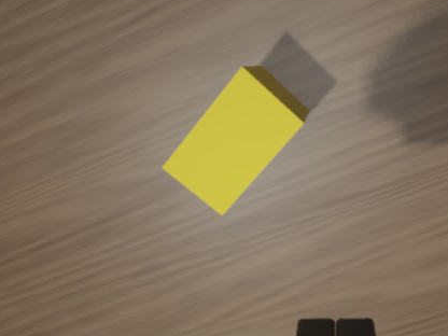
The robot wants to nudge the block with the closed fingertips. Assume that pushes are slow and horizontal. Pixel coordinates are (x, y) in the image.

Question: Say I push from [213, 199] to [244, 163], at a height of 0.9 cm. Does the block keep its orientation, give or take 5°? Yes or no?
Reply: No
